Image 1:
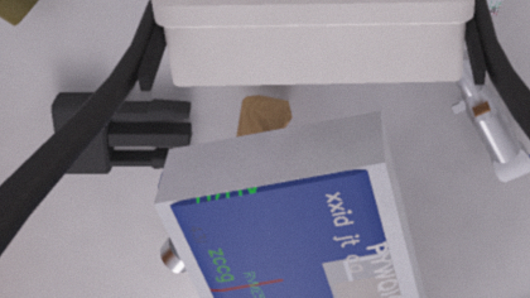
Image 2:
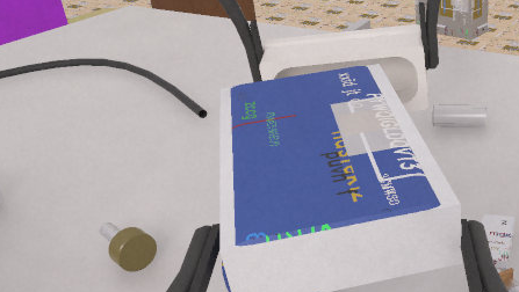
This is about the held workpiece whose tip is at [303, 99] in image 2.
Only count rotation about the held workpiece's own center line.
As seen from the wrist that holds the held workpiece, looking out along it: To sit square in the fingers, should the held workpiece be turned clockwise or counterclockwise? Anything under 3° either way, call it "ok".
Clockwise
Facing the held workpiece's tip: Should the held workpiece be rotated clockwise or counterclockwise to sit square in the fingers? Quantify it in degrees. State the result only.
Counterclockwise, 5°
